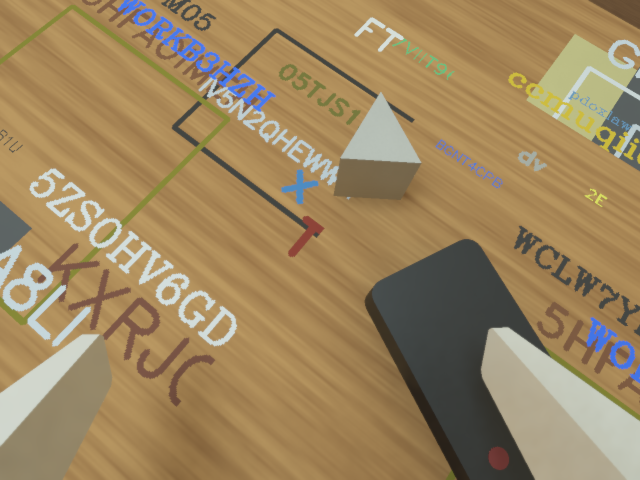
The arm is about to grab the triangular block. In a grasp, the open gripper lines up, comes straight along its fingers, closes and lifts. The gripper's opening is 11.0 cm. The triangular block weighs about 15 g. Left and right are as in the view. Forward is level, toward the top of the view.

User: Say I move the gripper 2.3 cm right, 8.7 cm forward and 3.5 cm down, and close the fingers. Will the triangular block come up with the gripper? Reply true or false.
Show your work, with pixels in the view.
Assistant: Open fingertips: (229, 151) and (479, 152)
Their height above the table: 1.2 cm
Way in: clear.
The fingers overlap it by 2.9 cm from their tips.
Width at the pads: 3.0 cm
Once gripped, the pads press on it head-on.
Weight: about 15 g
Center of mass: (373, 158)
The pads can hold that.
Answer: true

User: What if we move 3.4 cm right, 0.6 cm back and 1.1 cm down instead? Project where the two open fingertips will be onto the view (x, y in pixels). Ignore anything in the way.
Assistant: (233, 377) and (577, 370)

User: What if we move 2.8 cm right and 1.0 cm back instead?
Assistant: (203, 392) and (581, 383)

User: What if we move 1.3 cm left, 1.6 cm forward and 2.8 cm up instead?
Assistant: (8, 281) and (472, 276)

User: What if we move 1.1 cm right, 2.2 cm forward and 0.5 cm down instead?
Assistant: (162, 286) and (504, 282)
